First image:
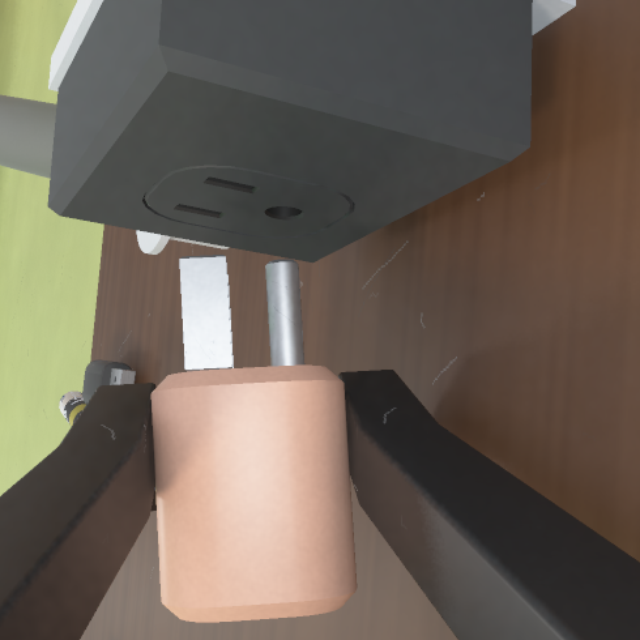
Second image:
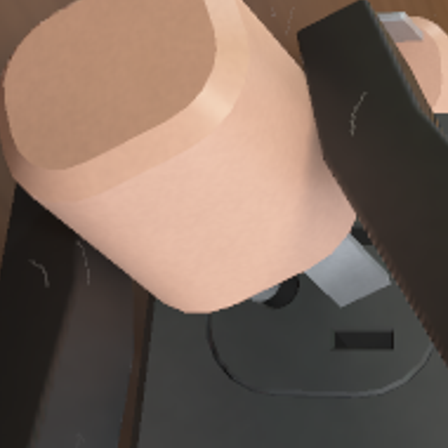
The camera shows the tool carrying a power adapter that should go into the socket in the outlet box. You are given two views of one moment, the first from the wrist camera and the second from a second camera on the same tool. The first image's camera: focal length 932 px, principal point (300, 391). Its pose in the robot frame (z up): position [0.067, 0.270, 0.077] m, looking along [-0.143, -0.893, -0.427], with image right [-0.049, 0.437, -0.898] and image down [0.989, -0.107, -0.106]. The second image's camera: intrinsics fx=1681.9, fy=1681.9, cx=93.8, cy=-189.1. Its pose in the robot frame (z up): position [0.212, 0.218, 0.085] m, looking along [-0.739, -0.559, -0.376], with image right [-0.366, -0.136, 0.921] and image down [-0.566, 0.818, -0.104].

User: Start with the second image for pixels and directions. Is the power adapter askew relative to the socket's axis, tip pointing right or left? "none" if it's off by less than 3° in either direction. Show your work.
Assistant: Tip at (308, 261)
30 mm back along its center line: (193, 150)
If it were straight, that would be at (228, 153)
The difference has a component of 35.5 px left
At about 9.38 px/mm, that's 35.5 / 9.38 = 3.8 mm
Its tail end leans asin(3.8 / 30) = 7° that way, so its tip points right
Final answer: Right
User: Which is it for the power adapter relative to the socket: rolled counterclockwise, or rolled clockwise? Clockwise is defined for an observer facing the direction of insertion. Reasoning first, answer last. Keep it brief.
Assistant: Across its tip, its midline runs from (246, 291) to (370, 231)
Matched to the socket, that would run from (243, 265) to (374, 257)
So it's rolled about 23° counterclockwise
Final answer: Counterclockwise
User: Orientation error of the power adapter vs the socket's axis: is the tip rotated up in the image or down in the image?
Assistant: Down
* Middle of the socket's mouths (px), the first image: (248, 205)
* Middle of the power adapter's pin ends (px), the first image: (240, 263)
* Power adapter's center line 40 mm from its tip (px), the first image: (256, 544)
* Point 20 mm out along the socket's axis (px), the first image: (240, 340)
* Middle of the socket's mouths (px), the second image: (322, 285)
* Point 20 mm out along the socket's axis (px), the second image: (274, 220)
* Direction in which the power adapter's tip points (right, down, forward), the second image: [0.48, 0.56, 0.67]
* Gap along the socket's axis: 9.0 mm
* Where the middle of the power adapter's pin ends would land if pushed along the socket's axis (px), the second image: (328, 289)
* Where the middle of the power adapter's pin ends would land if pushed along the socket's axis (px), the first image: (244, 203)
